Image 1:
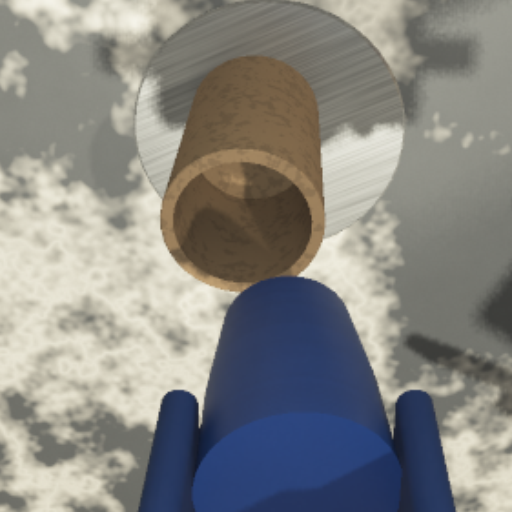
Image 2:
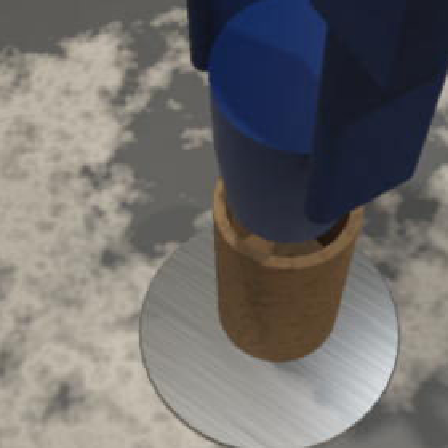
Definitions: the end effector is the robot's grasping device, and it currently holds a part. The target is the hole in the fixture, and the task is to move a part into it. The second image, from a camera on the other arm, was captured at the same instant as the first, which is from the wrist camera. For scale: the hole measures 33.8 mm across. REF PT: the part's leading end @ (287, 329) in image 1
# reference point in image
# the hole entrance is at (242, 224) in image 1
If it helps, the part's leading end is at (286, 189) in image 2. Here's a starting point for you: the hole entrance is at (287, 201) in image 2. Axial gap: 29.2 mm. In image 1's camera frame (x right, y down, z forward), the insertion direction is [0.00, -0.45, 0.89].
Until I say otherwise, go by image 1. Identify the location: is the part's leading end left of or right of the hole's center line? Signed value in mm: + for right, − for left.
12

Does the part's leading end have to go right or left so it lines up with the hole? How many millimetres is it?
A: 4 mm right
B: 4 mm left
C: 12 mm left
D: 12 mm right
C

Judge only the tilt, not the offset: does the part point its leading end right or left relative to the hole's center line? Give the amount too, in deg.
Left, 3.1°

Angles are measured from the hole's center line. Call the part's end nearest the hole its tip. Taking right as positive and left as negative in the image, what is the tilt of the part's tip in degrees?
-3.1°

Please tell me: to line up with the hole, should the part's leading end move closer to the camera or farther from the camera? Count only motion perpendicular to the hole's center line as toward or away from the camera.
Closer

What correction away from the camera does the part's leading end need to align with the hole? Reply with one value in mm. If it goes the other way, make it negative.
-8
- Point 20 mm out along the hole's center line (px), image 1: (237, 269)
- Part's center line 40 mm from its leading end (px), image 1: (297, 472)
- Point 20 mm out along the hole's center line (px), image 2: (291, 159)
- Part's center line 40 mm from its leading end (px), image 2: (302, 84)
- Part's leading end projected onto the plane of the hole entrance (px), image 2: (280, 248)
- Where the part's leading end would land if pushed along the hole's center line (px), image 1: (288, 257)

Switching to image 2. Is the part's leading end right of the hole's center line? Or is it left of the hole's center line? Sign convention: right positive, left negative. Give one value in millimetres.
-1

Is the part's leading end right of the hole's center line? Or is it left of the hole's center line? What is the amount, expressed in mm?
Left, 1 mm

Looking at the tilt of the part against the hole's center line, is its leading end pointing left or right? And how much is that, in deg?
Left, 1.8°

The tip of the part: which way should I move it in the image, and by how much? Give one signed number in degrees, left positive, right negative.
-1.8°
